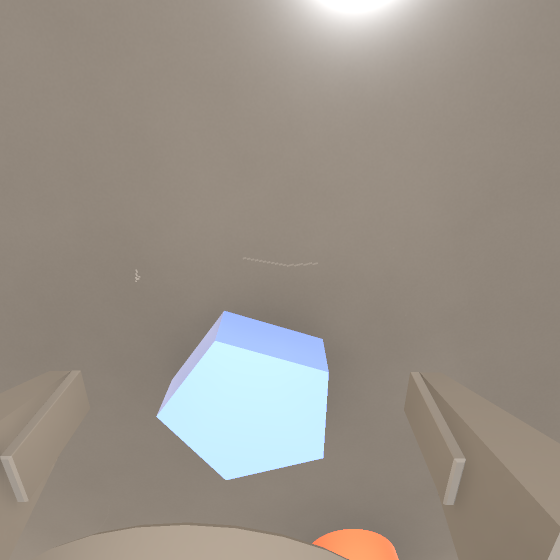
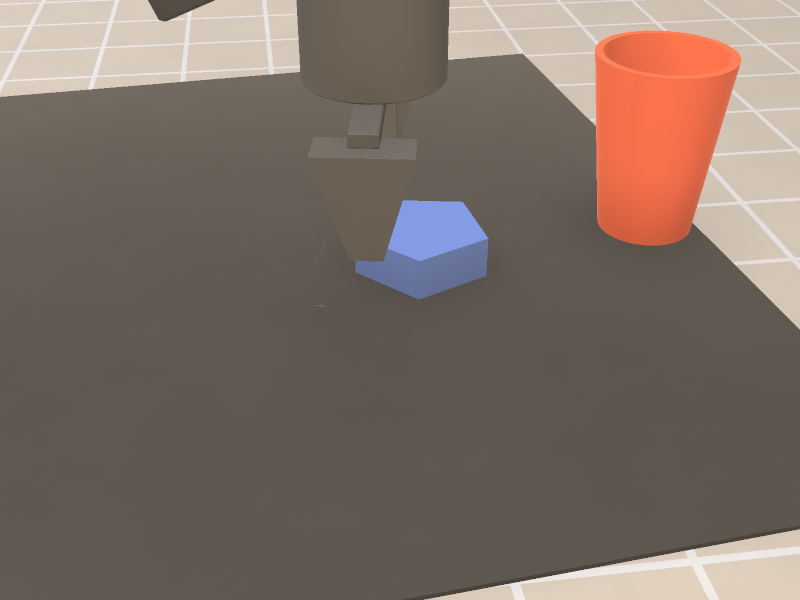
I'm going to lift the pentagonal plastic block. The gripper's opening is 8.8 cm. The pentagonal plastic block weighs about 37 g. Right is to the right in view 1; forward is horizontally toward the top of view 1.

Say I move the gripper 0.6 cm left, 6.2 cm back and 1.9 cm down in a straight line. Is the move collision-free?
Yes.
